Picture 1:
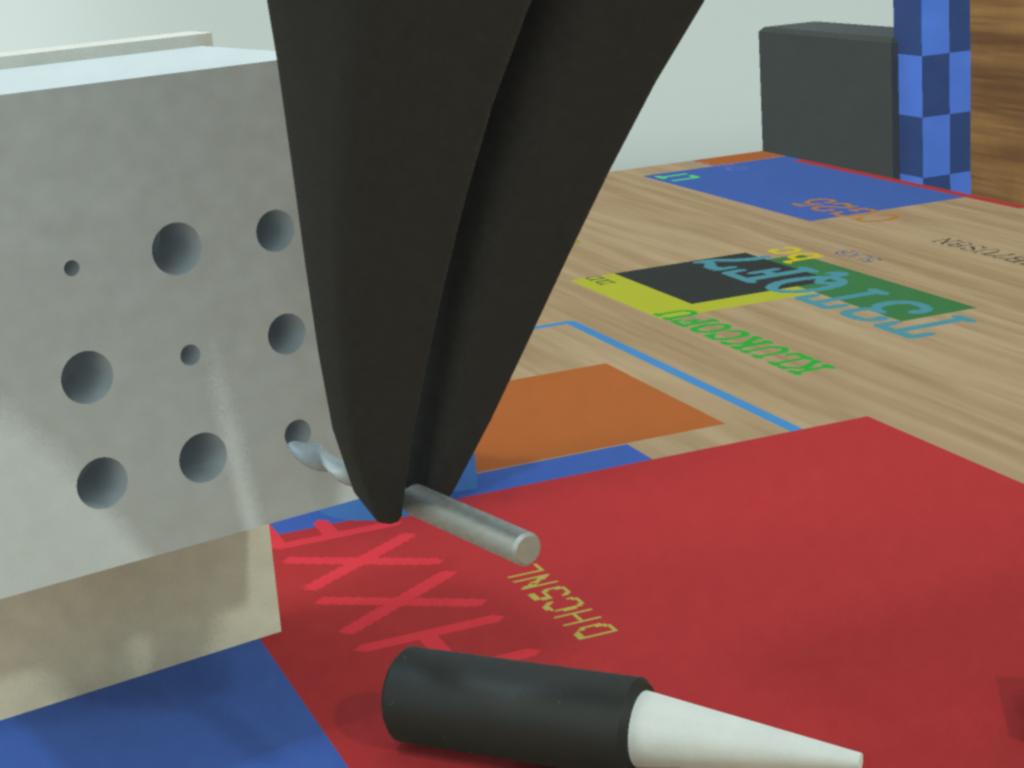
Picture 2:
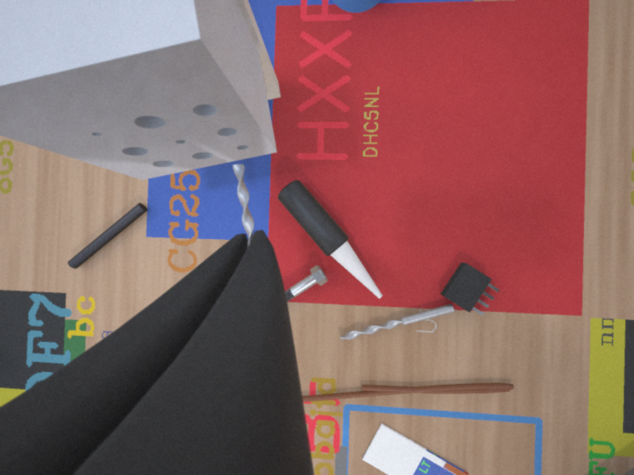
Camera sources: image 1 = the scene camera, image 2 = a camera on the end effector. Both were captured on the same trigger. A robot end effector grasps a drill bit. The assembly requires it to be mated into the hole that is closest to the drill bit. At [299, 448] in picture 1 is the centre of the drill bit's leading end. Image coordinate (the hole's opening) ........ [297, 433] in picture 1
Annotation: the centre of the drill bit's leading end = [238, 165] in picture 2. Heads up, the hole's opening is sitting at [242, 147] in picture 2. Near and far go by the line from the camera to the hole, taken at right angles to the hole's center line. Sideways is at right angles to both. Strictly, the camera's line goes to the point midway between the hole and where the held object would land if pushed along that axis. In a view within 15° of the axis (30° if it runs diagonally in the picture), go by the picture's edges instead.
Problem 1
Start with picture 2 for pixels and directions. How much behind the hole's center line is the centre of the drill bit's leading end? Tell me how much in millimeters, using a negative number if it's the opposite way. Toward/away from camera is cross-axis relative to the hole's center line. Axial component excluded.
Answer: 1
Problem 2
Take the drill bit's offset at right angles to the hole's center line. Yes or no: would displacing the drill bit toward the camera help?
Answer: Yes
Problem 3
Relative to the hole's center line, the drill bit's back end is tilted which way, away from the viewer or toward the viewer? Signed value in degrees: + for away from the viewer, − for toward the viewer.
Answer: 0
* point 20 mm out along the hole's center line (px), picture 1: [358, 461]
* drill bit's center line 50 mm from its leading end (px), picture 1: [470, 524]
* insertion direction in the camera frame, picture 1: [-0.56, -0.18, 0.81]
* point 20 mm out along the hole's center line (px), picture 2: [251, 196]
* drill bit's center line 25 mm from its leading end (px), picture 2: [248, 226]
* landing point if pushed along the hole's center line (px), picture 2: [235, 149]
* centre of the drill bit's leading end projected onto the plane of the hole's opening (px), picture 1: [280, 439]
